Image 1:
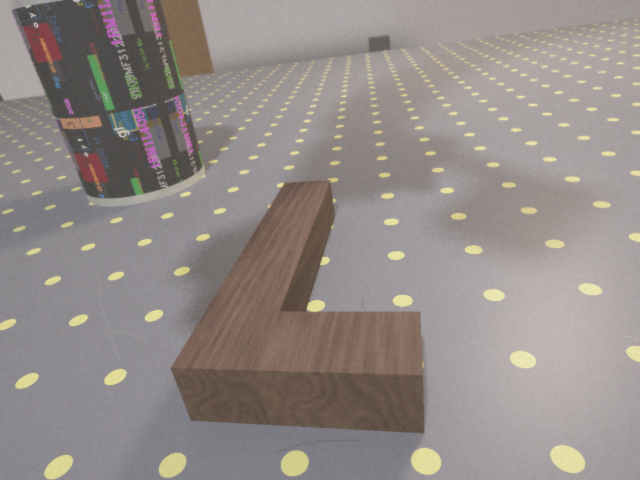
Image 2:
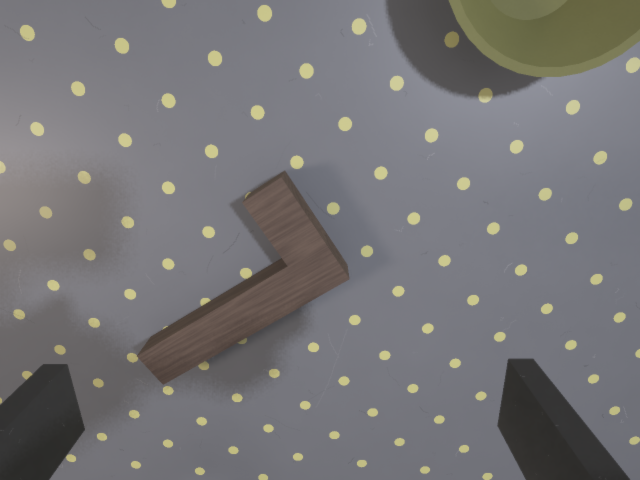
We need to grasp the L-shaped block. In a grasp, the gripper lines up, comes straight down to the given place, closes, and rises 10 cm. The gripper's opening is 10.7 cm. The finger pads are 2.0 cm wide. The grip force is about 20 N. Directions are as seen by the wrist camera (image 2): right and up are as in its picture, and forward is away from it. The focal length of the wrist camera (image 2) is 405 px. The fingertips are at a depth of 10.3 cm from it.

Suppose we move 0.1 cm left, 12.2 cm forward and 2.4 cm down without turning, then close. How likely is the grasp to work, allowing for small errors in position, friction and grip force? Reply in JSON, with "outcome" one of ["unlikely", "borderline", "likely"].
{"outcome": "unlikely"}
